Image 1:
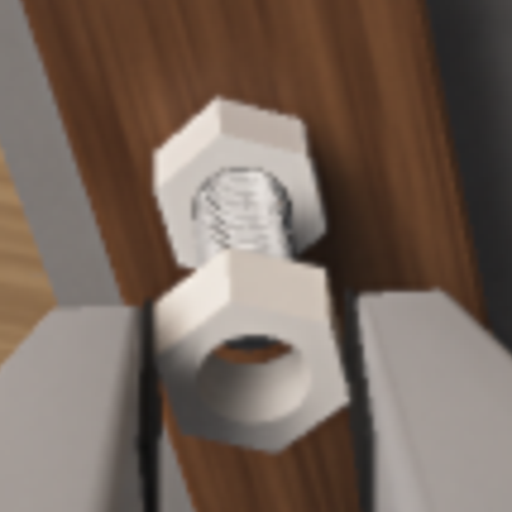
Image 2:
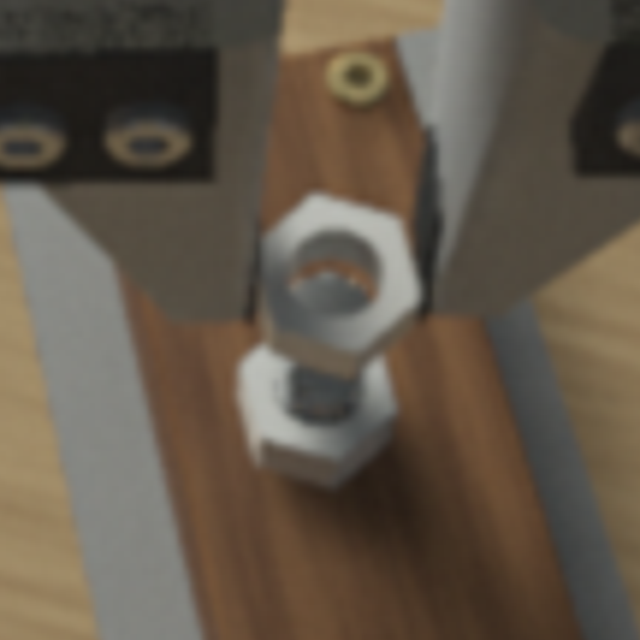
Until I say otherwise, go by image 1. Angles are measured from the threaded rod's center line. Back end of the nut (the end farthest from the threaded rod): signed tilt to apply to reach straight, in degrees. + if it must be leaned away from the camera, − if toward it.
-5°
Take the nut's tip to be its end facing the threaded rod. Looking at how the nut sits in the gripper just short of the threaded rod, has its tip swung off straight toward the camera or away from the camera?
Its tip has swung 5° toward the camera.
